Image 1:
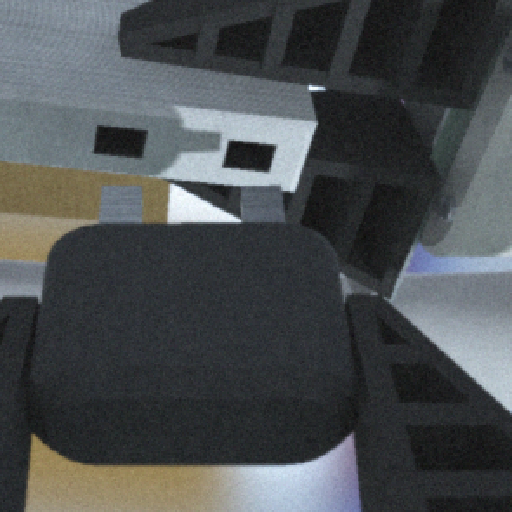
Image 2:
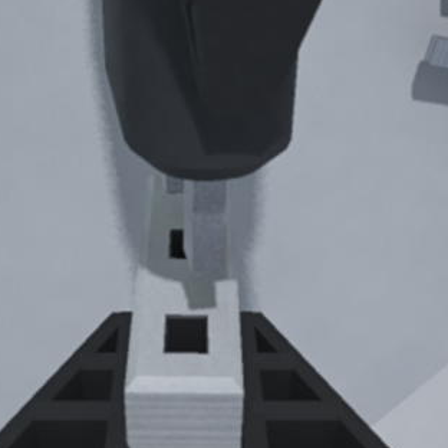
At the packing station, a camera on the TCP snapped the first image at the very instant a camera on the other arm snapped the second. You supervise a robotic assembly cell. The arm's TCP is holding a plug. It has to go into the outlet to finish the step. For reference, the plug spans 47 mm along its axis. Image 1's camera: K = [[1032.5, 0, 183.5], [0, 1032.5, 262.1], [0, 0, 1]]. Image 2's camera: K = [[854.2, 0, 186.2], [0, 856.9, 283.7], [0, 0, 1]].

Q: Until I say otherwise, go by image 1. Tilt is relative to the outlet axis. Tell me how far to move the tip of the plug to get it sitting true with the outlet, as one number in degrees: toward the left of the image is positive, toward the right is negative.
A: 3°
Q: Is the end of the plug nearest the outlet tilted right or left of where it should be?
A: right
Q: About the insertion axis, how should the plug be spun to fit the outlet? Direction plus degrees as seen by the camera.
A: CW 10°
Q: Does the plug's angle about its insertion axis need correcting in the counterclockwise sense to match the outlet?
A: No.
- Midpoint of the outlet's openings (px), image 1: [185, 149]
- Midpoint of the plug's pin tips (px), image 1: [191, 193]
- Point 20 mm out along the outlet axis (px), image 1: [191, 229]
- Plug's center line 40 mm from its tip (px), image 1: [192, 388]
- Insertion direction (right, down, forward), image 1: [-0.05, -0.70, 0.72]
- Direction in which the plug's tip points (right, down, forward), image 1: [0.00, -0.69, 0.73]
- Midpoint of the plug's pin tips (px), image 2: [188, 220]
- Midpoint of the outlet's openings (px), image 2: [187, 285]
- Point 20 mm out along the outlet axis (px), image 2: [187, 164]
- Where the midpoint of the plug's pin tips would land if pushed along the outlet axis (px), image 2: [188, 287]
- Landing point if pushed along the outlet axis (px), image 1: [187, 148]
